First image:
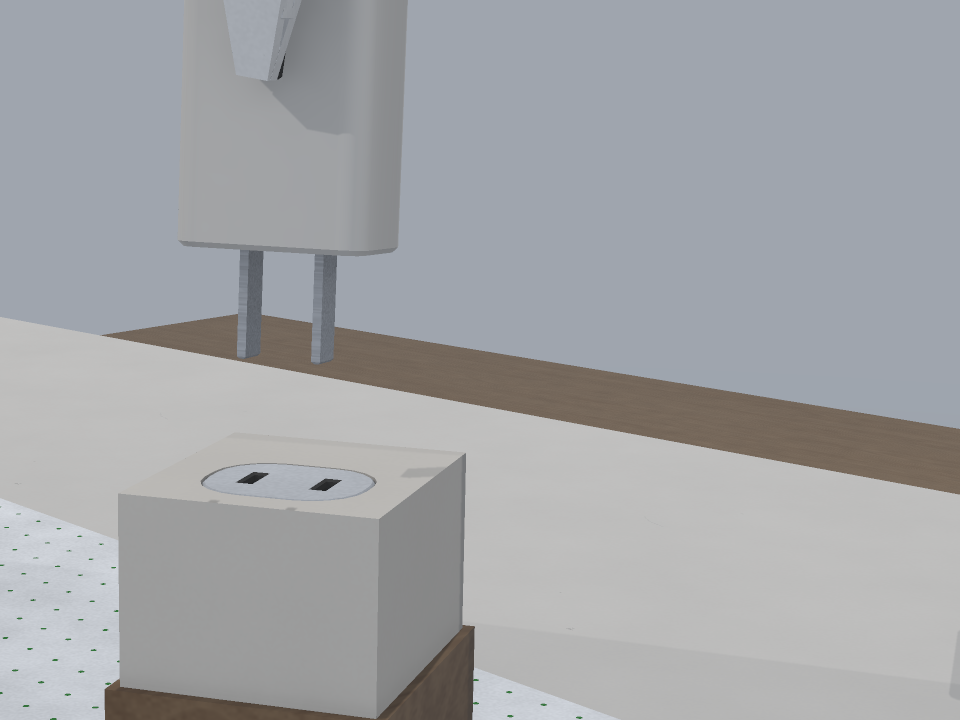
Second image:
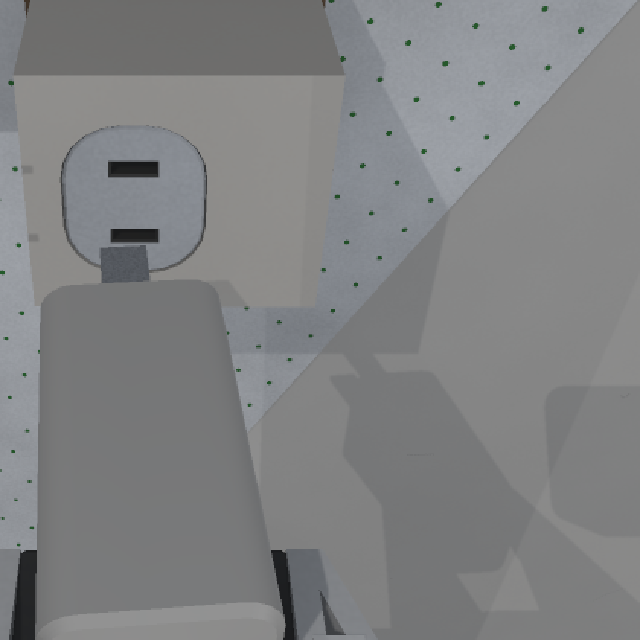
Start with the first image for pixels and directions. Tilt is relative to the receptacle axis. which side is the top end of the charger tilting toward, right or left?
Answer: right

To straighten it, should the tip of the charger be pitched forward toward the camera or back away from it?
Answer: The tip should be pitched back away from the camera.

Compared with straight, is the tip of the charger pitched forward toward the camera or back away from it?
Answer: The tip is pitched forward toward the camera.

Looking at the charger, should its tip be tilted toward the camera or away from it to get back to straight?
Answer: away

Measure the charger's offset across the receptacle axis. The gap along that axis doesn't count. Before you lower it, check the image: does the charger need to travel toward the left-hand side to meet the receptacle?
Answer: No

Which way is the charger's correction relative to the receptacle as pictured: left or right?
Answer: Right

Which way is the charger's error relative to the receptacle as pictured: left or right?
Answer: Left

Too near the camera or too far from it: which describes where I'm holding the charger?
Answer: Too near the camera.
